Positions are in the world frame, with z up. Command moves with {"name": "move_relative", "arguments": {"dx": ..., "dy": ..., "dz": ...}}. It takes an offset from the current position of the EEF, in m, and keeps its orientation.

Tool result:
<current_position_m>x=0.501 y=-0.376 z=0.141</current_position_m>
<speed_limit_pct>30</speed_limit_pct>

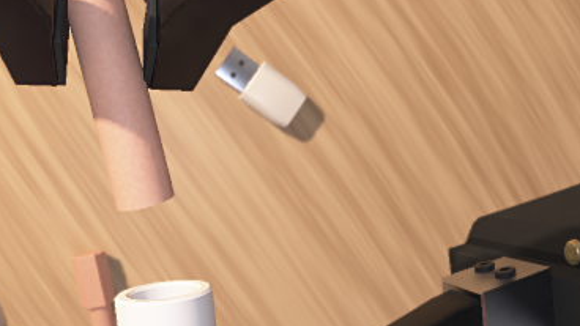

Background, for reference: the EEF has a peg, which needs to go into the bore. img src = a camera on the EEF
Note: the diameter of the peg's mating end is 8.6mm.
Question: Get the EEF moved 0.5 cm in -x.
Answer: {"name": "move_relative", "arguments": {"dx": -0.005, "dy": 0.000, "dz": 0.000}}
